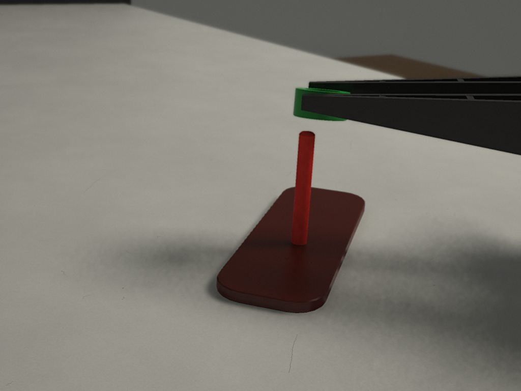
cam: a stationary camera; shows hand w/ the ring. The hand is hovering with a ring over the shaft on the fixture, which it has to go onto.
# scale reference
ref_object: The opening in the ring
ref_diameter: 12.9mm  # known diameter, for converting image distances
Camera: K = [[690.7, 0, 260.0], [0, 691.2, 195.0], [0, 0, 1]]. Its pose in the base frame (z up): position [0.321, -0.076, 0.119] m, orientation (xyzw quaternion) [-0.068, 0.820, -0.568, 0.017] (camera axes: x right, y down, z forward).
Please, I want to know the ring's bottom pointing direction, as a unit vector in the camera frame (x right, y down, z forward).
[-0.08, 0.98, 0.20]
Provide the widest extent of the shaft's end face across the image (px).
12 px
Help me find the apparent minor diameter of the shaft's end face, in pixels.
3 px
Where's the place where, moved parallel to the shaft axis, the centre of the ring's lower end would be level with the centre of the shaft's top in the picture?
x=318, y=132
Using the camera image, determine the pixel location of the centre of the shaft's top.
x=307, y=132
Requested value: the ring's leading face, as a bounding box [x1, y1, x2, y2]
[293, 114, 347, 121]
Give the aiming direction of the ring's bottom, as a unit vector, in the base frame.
[0.01, 0.16, -0.99]
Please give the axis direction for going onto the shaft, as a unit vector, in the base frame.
[0.00, 0.00, -1.00]
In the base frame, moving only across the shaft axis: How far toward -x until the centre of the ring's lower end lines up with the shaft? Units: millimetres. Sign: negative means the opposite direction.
-4.2
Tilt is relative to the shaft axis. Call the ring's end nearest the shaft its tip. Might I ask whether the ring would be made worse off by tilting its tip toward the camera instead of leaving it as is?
Yes
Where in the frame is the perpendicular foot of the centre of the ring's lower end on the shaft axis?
x=308, y=118
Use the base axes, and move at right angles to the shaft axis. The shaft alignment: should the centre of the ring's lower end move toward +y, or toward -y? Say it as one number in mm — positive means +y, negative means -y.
+1.9
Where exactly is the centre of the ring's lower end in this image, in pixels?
x=319, y=117
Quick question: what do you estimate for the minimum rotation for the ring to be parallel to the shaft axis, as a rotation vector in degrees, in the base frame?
[-9, 1, 0]
